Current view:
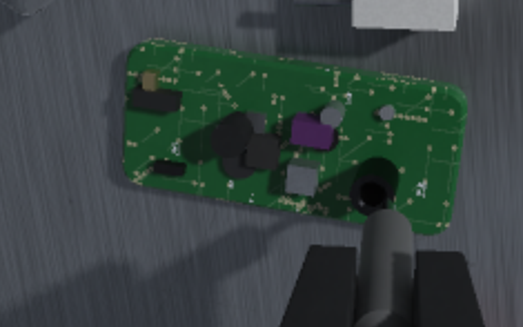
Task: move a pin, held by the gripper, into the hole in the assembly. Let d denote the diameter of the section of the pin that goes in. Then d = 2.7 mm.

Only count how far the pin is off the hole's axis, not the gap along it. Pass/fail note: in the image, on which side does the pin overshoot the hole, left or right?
Right
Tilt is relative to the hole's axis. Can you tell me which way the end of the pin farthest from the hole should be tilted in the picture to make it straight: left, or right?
Left
